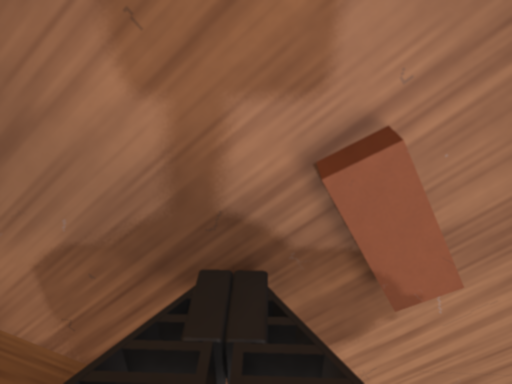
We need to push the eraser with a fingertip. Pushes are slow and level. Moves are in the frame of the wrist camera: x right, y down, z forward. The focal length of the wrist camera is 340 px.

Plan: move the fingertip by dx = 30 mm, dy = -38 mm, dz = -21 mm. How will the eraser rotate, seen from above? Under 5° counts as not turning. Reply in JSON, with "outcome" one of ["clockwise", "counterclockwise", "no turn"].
{"outcome": "clockwise"}

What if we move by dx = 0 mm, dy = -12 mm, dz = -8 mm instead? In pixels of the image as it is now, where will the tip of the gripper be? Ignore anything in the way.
(233, 258)

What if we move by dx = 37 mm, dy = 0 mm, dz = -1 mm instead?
(350, 292)

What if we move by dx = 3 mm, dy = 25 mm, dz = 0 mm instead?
(243, 369)
